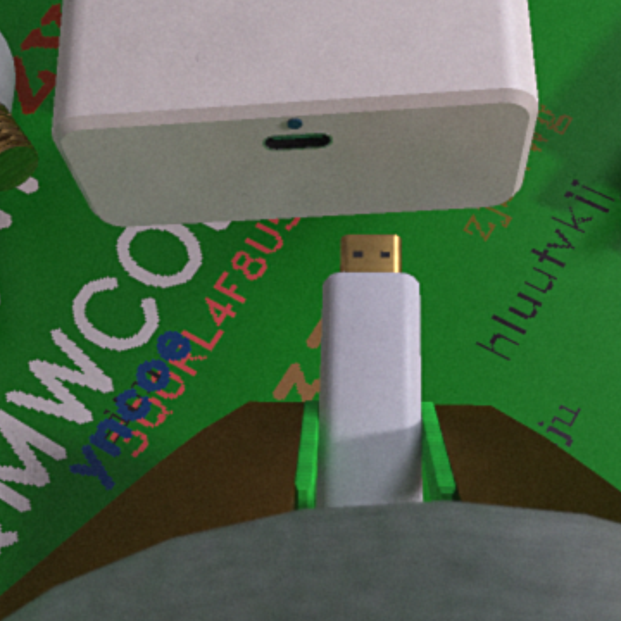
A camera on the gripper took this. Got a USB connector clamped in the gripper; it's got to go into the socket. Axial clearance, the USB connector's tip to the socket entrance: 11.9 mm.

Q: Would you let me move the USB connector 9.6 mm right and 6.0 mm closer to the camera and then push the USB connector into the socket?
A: No. That move goes the wrong way. Tilt the USB connector's back end 2 degrees right and 4 degrees farther from the camera, pivoting on its leading end. Twist it 3 degrees counterclockwise, as seen from its back end. Move the USB connector 9.6 mm left and 6.0 mm closer to the camera. Then guide it straight in.

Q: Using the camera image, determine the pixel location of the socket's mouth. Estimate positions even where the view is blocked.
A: (297, 141)

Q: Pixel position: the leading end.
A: (371, 238)

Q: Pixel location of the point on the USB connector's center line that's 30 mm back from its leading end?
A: (369, 444)

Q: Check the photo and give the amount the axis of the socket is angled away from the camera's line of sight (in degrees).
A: 56 degrees

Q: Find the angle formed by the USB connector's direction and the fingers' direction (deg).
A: 49 degrees

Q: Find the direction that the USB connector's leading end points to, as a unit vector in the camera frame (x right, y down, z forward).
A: [0.04, -0.91, 0.41]

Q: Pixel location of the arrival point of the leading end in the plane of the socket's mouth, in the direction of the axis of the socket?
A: (368, 163)

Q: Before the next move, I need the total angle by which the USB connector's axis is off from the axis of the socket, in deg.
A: 5 degrees
